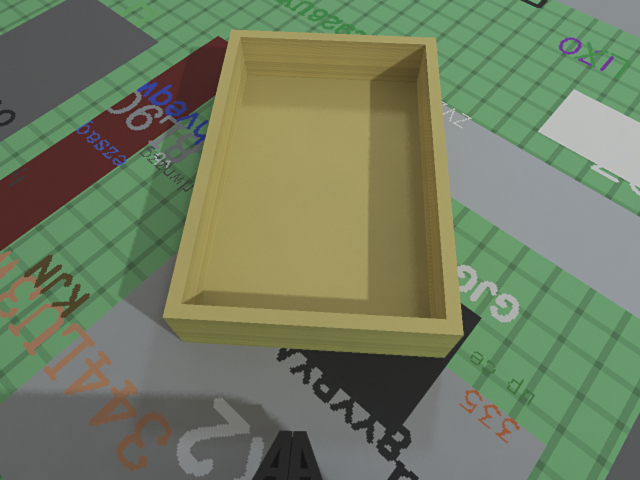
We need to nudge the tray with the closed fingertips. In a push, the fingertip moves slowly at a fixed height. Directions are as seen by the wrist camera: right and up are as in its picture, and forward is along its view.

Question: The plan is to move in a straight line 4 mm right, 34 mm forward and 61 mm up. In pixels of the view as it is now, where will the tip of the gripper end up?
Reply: [312, 215]

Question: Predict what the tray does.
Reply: It slides along with almost no turn.

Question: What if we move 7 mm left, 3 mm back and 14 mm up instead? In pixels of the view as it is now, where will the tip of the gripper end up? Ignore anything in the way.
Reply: [263, 399]

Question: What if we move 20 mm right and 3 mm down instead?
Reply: [373, 461]
